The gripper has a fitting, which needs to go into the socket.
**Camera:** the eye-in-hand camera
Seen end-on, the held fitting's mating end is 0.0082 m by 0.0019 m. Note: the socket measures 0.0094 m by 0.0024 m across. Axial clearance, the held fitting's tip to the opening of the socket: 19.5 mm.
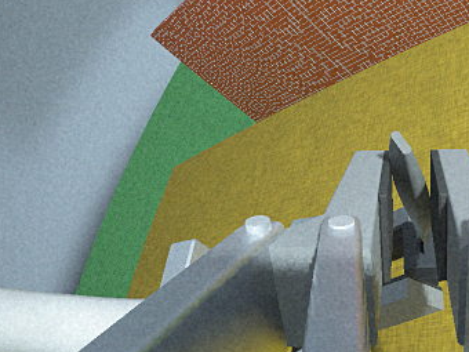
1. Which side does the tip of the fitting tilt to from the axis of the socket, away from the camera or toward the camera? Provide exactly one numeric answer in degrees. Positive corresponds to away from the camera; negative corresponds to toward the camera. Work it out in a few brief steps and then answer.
If it were straight, the fitting would be seen about 30° from end-on
It's seen about 20° from end-on
Its tail end leans 30 - 20 = 10° toward the camera, so its tip points away from the camera
Answer: 10
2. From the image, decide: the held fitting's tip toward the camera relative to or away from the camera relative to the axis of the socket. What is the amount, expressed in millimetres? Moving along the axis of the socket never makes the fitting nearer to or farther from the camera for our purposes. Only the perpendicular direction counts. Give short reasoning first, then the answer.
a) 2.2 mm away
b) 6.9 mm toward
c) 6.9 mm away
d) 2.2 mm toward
Tip at (421, 235), socket at (420, 244)
Gap along the axis ≈ 19.5 mm
Pushed straight in, it lands at (422, 259)
Its miss has a component of 15.1 px toward the camera
Scale that way ≈ 2.19 px/mm
Offset = 15.1 / 2.19 = 6.9 mm
Answer: b
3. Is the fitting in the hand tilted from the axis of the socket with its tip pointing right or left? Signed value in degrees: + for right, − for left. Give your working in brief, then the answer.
Tip at (421, 235)
50 mm back along its center line: (407, 170)
If it were straight, that would be at (420, 144)
The difference has a component of 13.4 px left
At about 3.69 px/mm, that's 13.4 / 3.69 = 3.6 mm
Its tail end leans asin(3.6 / 50) = 4° that way, so its tip points right
Answer: 4
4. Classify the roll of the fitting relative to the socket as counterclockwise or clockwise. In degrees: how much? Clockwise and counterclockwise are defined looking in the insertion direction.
Counterclockwise, 30°
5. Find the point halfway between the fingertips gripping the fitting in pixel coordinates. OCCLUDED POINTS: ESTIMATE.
(411, 186)
